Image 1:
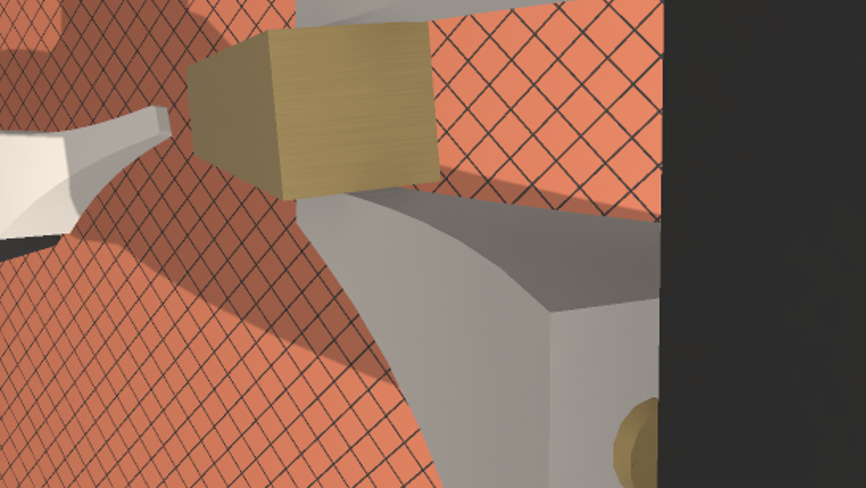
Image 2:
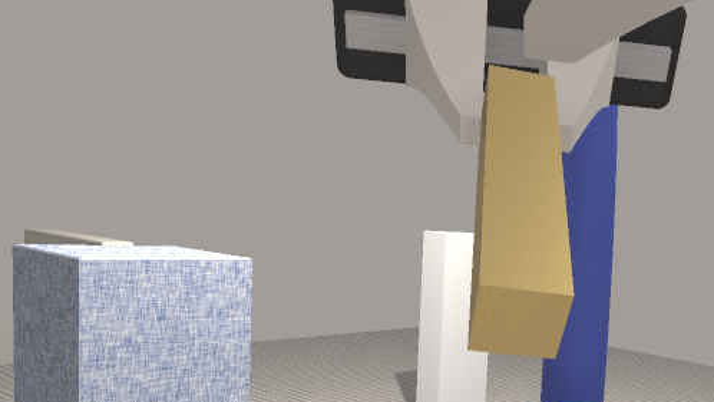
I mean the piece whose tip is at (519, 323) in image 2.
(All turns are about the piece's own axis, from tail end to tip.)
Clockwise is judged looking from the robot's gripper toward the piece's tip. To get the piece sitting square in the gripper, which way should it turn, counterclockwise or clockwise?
clockwise

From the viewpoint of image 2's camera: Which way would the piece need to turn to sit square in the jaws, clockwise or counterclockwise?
counterclockwise
